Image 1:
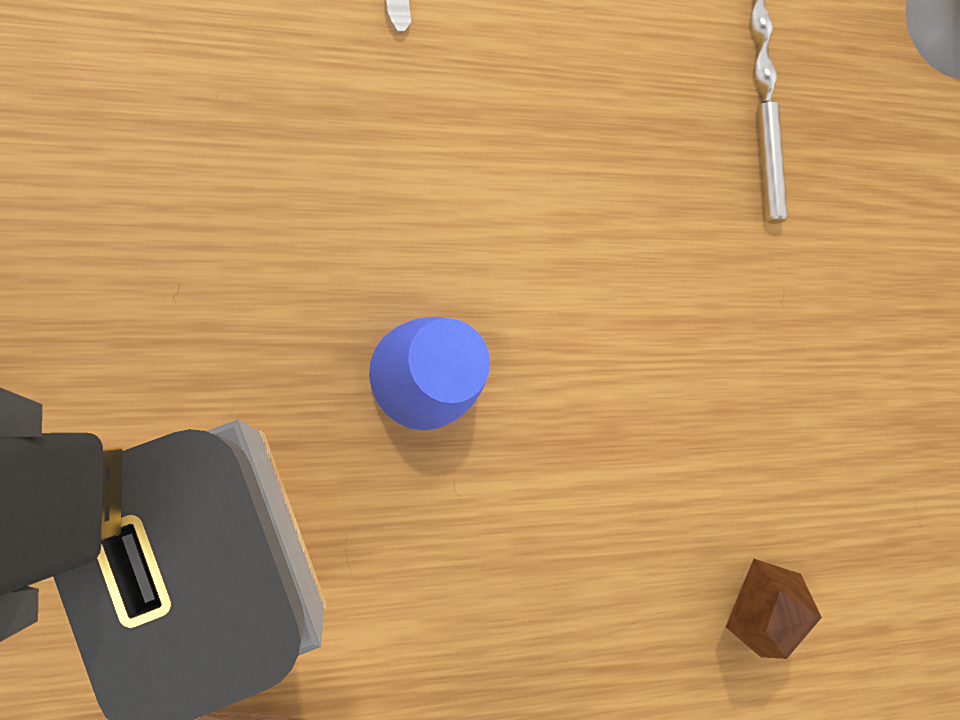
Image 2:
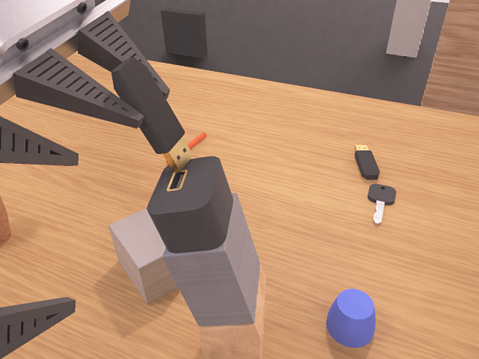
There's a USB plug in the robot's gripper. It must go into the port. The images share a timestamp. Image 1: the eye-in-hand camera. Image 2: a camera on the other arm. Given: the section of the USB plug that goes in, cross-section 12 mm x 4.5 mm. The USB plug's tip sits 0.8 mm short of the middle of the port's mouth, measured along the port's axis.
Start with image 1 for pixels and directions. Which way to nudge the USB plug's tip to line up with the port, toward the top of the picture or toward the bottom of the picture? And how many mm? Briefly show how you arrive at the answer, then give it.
Tip at x=106, y=490, port at x=130, y=570
Gap along the axis ≈ 0.8 mm
Pushed straight in, it lands at x=107, y=490
Its miss has a component of 80.6 px toward the top of the picture
Scale that way ≈ 7.32 px/mm
Offset = 80.6 / 7.32 = 11.0 mm
=> Down, 11.0 mm
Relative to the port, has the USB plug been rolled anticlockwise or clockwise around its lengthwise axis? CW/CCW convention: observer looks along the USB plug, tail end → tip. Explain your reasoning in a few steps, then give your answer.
Across its tip, its midline runs from x=105, y=534 to x=106, y=446
Matched to the port, that would run from x=120, y=531 to x=91, y=449
So it's rolled about 21° clockwise
=> Clockwise
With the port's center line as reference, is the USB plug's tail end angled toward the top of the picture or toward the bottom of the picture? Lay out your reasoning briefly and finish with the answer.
Tip at x=106, y=490
30 mm back along its center line: x=9, y=510
If it were straight, that would be at x=51, y=493
The difference has a component of 16.4 px toward the bottom of the picture
At about 9.07 px/mm, that's 16.4 / 9.07 = 1.8 mm
Its tail end leans asin(1.8 / 30) = 3° that way, so its tip points toward the top of the picture
=> Down
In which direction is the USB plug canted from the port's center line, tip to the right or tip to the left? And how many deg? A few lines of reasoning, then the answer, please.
Tip at x=106, y=490
30 mm back along its center line: x=9, y=510
If it were straight, that would be at x=51, y=493
The difference has a component of 42.7 px to the left
At about 9.38 px/mm, that's 42.7 / 9.38 = 4.6 mm
Its tail end leans asin(4.6 / 30) = 9° that way, so its tip points to the right
=> Right, 9°
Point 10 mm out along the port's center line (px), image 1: x=116, y=577
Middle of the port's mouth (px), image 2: x=177, y=180
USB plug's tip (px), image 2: x=183, y=163
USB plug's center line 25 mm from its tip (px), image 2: x=156, y=119
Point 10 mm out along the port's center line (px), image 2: x=169, y=162
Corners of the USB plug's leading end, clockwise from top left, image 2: x=186, y=155, x=193, y=155, x=180, y=171, x=173, y=172
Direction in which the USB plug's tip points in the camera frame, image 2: [0.41, 0.75, 0.52]
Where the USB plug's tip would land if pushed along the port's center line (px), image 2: x=184, y=165
